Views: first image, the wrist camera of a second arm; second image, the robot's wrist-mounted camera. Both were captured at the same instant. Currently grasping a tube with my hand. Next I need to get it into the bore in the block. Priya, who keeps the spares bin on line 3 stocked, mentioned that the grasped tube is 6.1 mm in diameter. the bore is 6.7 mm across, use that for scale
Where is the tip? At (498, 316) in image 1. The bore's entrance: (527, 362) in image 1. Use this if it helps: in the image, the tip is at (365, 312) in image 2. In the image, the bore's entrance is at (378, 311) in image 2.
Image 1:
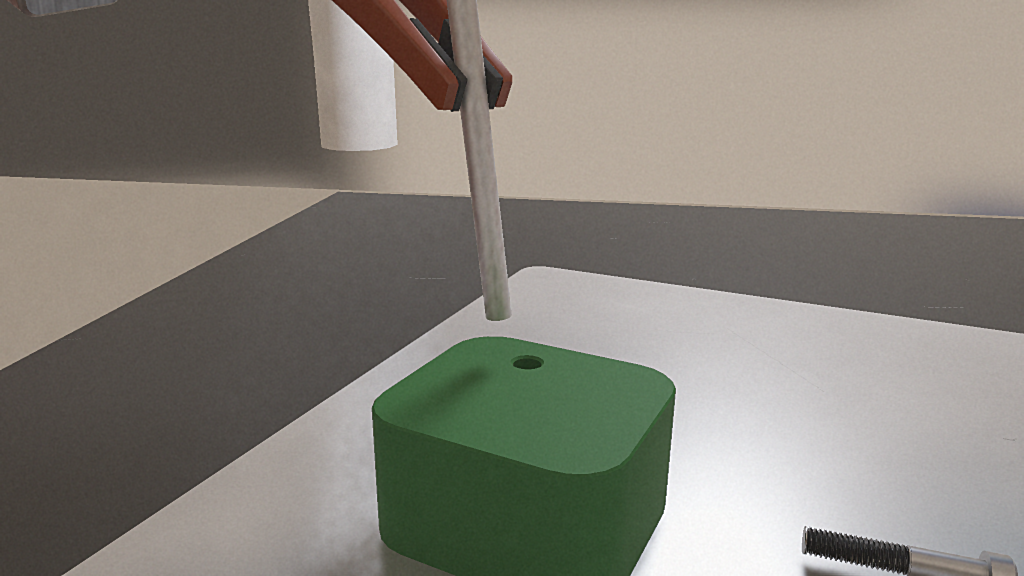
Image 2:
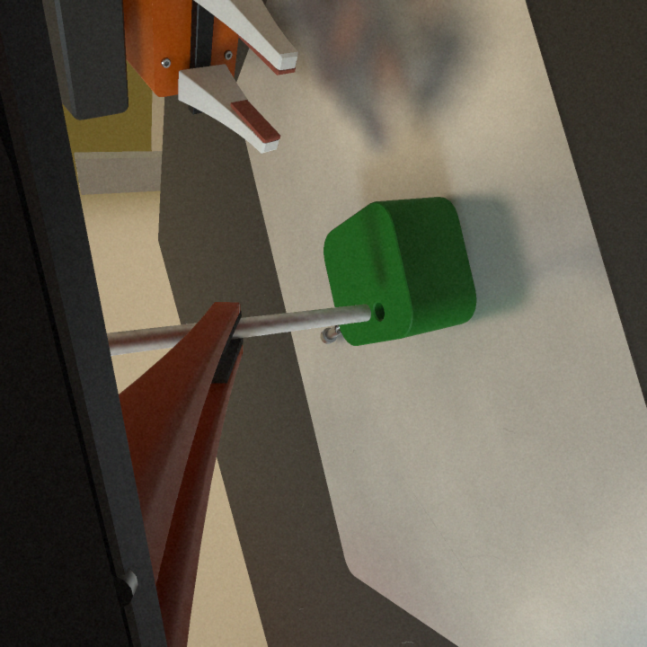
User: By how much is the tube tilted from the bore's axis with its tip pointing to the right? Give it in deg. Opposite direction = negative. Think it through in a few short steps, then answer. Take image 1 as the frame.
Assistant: Tip at (498, 316)
50 mm back along its center line: (473, 97)
If it were straight, that would be at (499, 95)
The difference has a component of 26.0 px to the left
At about 4.72 px/mm, that's 26.0 / 4.72 = 5.5 mm
Its rear end leans asin(5.5 / 50) = 6° that way, so its tip points to the right
So: +6

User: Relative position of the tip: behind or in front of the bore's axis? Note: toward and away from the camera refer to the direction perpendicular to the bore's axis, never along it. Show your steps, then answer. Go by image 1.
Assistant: Image 1: tip at (498, 316), bore at (527, 362)
Image 2: tip at (365, 312), bore at (378, 311)
Let g be the gap along the axis, d the offset away from image 1's camera, and s the offset to the right in image 1
s ≈ -6.8 mm
In image 1 it looks 10.6 mm out along the axis: 0.91 g + 0.42 d + 0.01 s = 10.6
In image 2 it looks -0.5 mm across the axis (down is positive): 0.87 d + 0.5 s = -0.5
Solving: g = 10.2 mm, d = 3.3 mm
So: behind
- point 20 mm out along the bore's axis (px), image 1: (528, 281)
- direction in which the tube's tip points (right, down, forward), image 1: [0.10, 0.94, 0.33]
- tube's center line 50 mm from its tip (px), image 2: (233, 329)
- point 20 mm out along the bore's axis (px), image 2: (332, 320)
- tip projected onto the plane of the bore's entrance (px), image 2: (389, 307)
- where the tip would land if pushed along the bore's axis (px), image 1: (498, 356)
